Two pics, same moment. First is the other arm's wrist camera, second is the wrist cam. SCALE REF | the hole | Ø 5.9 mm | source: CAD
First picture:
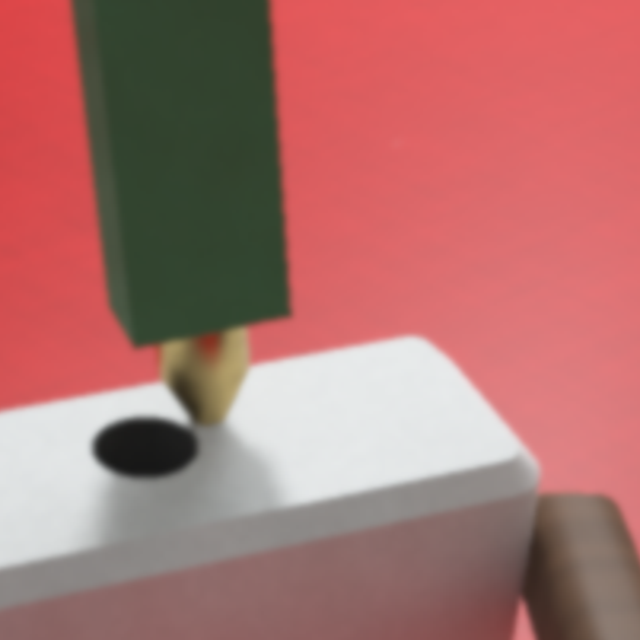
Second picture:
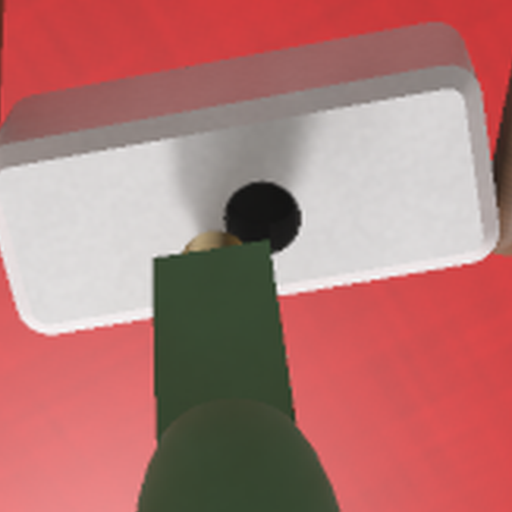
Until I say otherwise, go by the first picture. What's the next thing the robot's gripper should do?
Tilt the gripped piece's tail end 5.6° right and 6.1° closer to the camera, pivoting on its leading end. Move the gripped piece 3.7 mm left and 2.6 mm closer to the camera. Then push it straight in.

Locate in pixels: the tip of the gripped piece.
[208, 416]

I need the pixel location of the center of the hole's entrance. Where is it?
[145, 446]

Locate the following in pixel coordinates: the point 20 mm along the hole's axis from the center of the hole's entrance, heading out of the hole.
[142, 130]

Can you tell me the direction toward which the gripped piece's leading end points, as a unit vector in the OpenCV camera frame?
[0.08, 0.87, 0.49]

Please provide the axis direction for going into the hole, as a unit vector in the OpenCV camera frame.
[-0.02, 0.81, 0.58]

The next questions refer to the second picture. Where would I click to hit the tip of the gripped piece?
[213, 243]

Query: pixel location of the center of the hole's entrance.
[262, 218]

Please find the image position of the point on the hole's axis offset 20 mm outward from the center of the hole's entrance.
[257, 313]

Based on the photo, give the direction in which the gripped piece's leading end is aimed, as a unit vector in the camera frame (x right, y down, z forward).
[-0.09, -0.58, 0.81]

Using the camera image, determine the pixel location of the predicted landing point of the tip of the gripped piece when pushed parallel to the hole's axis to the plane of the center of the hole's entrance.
[213, 241]

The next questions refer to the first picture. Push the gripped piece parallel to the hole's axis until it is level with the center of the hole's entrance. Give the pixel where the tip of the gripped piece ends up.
[208, 421]

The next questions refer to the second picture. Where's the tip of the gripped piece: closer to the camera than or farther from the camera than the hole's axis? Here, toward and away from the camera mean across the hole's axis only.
Farther

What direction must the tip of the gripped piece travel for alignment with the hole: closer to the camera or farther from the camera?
Closer

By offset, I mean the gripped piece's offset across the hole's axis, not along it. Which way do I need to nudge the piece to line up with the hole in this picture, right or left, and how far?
Right, 3.9 mm
